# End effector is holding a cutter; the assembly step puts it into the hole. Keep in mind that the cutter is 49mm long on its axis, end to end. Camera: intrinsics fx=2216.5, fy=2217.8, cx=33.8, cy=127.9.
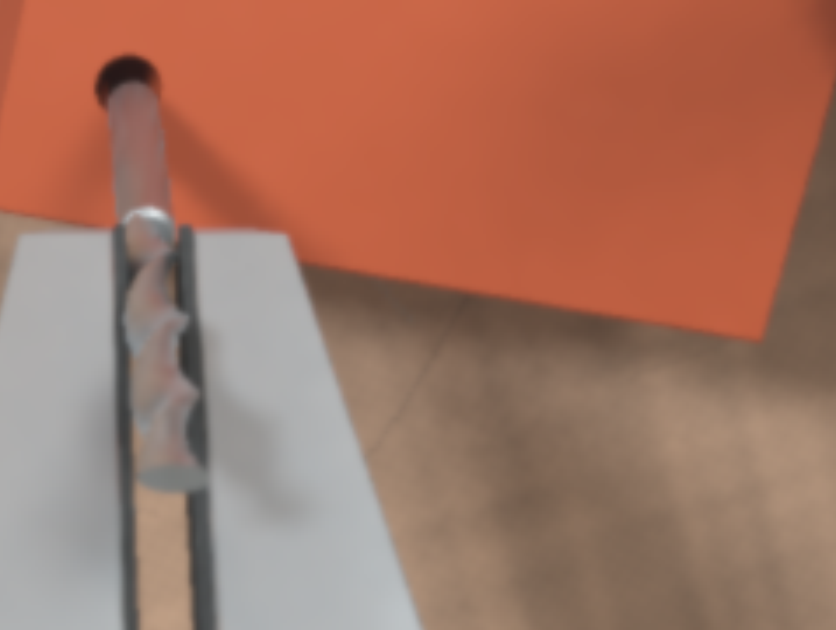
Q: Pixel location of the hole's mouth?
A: [128, 87]
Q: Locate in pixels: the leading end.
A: [132, 104]
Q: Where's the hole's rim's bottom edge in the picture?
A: [128, 120]
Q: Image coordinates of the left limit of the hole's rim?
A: [94, 88]
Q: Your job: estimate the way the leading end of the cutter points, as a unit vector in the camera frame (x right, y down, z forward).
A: [0.00, -0.34, 0.94]
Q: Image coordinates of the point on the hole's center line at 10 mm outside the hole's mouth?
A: [148, 123]
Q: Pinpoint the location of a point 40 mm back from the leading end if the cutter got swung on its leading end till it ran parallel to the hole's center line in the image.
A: [238, 294]
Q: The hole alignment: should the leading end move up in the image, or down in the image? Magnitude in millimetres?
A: up, 1.0 mm
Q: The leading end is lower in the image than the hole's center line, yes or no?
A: yes
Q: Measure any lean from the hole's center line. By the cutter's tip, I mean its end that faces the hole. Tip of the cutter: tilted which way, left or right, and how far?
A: 5° to the right
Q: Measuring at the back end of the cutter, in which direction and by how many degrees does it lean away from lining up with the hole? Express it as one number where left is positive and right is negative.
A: +5°
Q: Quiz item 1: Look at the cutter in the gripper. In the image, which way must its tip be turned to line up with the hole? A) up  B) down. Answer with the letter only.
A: B
